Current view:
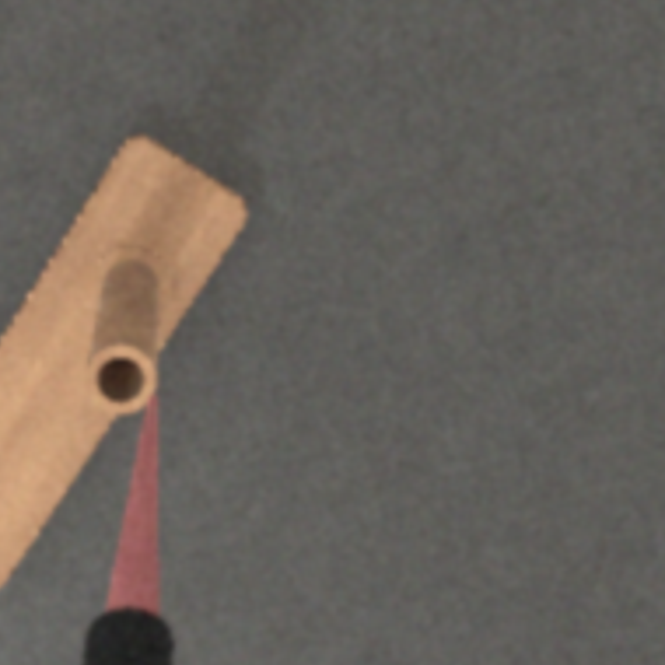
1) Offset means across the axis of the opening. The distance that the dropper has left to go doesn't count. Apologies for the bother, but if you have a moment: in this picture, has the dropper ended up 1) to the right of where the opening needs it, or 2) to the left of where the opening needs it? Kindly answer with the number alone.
1
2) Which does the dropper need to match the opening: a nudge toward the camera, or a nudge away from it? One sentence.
It needs a nudge toward the camera.
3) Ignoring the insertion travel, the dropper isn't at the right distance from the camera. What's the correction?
Bring it closer to the camera.
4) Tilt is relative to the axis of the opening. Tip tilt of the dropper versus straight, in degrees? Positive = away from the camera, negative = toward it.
-11°
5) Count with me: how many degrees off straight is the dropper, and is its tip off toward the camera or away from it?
11 degrees, toward the camera.
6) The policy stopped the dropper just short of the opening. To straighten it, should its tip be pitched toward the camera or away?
Its tip should be pitched away from the camera.
